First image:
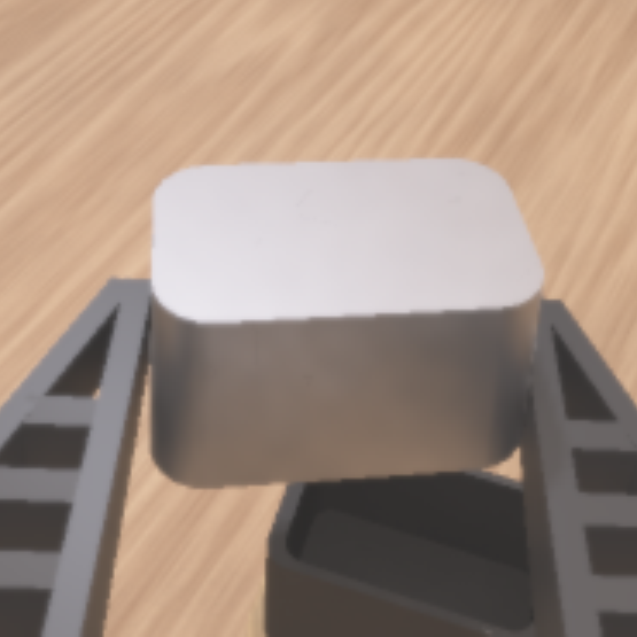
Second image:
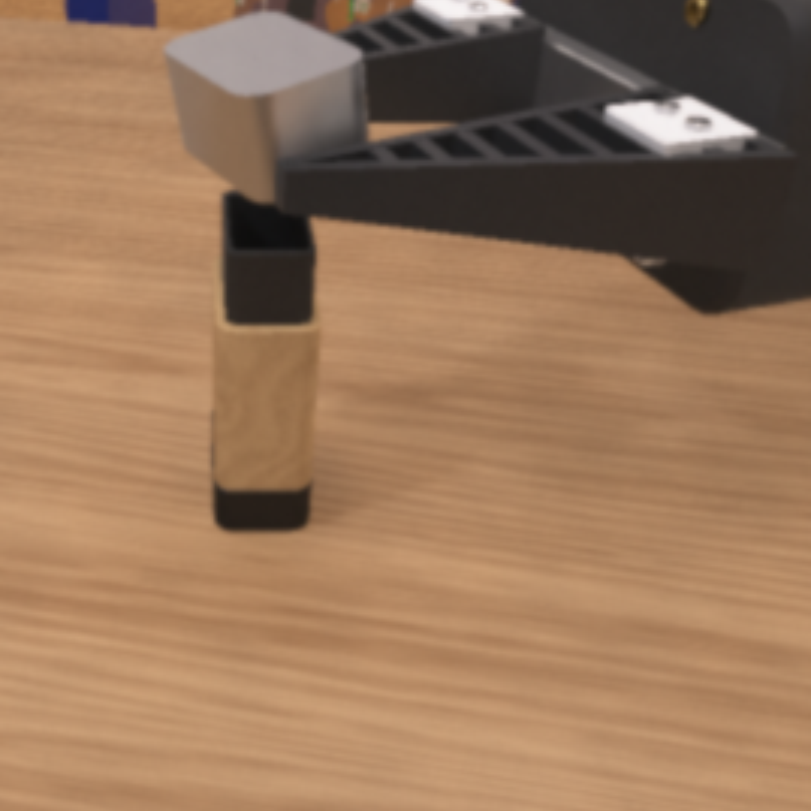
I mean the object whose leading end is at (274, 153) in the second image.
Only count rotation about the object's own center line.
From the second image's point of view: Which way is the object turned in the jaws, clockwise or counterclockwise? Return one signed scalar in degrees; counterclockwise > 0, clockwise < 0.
8
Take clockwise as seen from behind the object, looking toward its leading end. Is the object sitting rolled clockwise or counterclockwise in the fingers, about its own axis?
counterclockwise
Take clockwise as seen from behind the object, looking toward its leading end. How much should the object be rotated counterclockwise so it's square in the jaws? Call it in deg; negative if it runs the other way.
-8
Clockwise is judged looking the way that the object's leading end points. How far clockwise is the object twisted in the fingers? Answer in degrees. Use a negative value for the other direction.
-8
